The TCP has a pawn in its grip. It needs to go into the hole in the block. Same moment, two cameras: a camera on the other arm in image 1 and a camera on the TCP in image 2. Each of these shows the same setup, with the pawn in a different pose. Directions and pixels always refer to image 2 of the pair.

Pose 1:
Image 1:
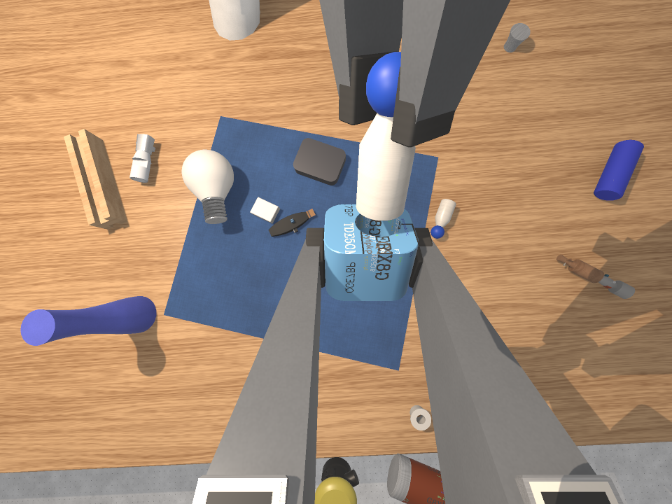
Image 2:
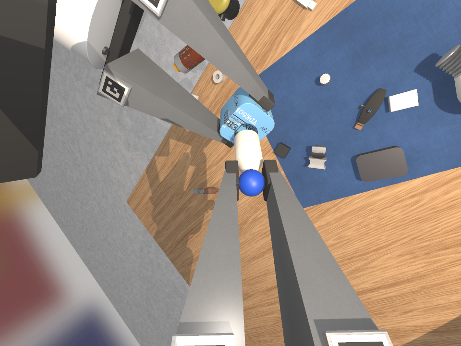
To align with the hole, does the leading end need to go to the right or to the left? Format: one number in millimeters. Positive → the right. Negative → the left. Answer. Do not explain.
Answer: 0.0

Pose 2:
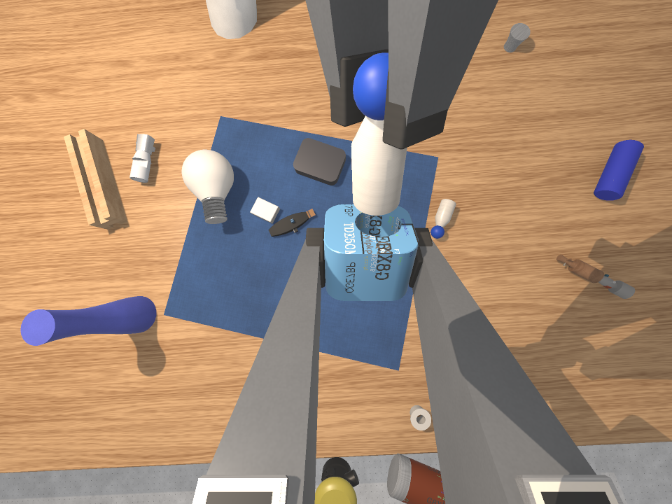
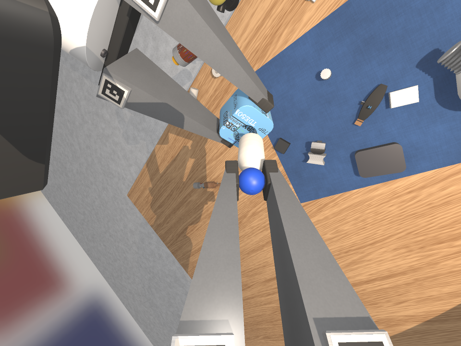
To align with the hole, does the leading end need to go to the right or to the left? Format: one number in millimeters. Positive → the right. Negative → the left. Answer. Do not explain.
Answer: -3.8
